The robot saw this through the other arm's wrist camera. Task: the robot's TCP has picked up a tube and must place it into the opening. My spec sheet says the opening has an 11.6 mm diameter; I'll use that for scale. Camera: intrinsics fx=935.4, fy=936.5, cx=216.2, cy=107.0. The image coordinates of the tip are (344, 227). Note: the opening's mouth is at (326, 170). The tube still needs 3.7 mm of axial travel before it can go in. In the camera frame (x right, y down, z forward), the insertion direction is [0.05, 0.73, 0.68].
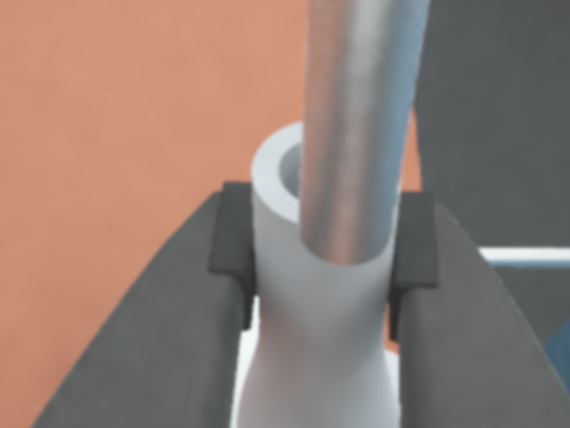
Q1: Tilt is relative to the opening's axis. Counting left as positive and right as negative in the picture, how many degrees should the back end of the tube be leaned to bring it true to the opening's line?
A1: 2°
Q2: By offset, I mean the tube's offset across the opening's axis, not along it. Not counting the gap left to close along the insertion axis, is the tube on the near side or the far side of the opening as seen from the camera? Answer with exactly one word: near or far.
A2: near
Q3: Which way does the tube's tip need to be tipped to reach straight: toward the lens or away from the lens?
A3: Toward the lens, by 2°.
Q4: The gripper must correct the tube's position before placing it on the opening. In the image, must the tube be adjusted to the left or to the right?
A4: To the left
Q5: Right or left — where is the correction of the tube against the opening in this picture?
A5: Left
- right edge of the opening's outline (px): (374, 173)
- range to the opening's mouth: 11.4 cm
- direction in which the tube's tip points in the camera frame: [0.03, 0.70, 0.71]
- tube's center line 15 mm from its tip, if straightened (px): (349, 127)
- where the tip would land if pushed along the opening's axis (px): (342, 249)
